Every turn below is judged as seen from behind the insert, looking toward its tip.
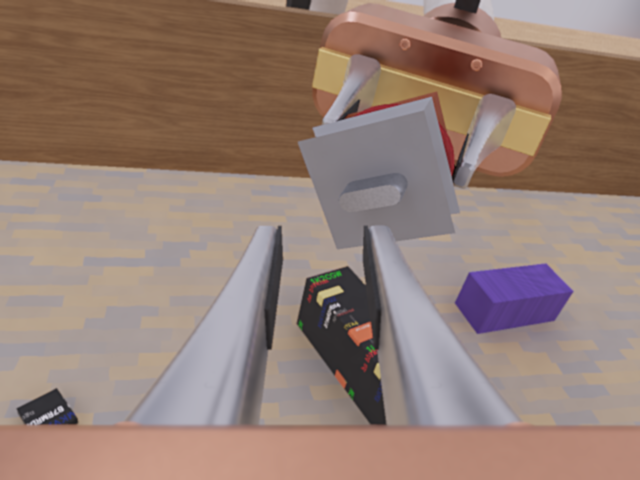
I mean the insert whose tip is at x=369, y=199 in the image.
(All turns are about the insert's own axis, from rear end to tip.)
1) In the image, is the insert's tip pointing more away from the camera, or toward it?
toward

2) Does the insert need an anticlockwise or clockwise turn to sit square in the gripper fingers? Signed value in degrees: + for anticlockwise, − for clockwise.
31.7
